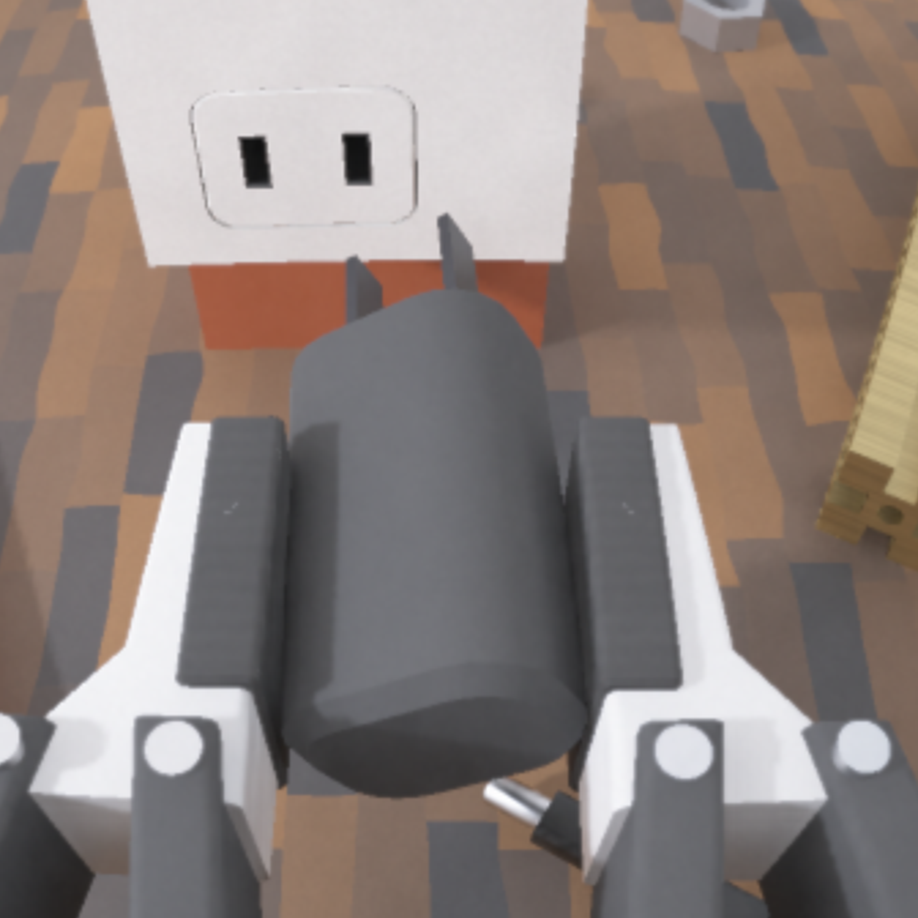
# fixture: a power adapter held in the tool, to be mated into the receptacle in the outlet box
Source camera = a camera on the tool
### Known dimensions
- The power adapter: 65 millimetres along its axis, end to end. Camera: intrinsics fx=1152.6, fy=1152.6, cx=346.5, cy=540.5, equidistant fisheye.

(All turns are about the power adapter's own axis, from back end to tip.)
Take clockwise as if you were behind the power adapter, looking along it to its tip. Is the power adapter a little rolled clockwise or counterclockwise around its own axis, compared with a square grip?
Counterclockwise
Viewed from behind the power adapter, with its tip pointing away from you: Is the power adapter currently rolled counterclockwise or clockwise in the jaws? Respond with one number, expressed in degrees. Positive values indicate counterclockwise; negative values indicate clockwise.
29
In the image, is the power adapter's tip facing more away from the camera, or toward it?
Away
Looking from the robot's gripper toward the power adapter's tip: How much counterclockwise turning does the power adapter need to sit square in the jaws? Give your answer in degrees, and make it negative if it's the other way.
-29
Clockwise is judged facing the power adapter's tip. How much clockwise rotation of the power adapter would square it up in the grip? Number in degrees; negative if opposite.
-29
